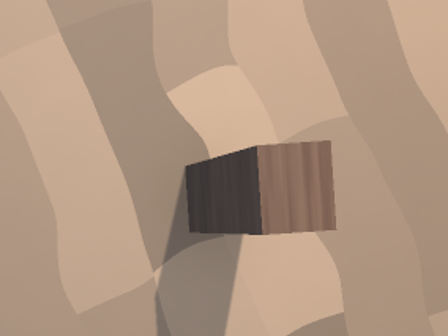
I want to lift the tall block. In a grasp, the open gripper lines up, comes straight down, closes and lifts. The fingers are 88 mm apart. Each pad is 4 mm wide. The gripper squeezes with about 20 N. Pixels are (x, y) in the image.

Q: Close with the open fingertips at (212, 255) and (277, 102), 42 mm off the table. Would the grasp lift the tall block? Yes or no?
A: Yes
